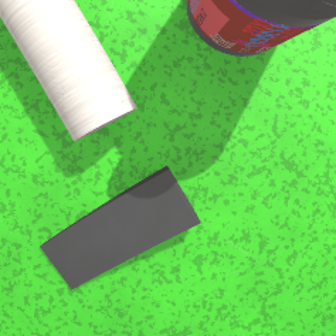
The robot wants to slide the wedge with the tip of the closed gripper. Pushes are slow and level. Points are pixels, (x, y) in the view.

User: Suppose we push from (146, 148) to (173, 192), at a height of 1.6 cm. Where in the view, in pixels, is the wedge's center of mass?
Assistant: (132, 221)

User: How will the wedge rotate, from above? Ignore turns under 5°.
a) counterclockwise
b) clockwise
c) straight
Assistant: b
